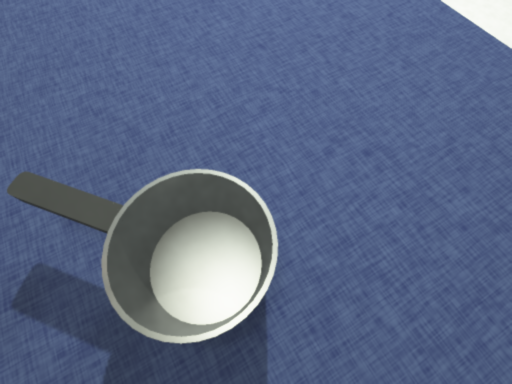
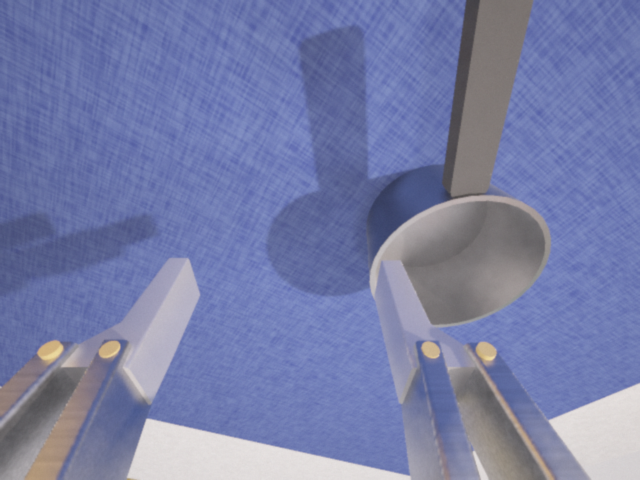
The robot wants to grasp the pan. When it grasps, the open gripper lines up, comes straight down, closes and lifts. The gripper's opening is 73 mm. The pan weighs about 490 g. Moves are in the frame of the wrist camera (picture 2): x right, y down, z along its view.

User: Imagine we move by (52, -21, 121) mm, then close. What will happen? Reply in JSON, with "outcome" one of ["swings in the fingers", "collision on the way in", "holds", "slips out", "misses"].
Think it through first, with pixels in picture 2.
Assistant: Open fingertips: (322, 233) and (411, 234)
Their height above the table: 21 mm
Way in: clear.
The fingers overlap it by 46 mm from their tips.
Width at the pads: 10 mm
Once gripped, the pads press on it about 5° from head-on.
Weight: about 490 g
Center of mass: (437, 233), 55 mm horizontally from the middle of where it's gripped
The pads can hold that.
Answer: {"outcome": "holds"}
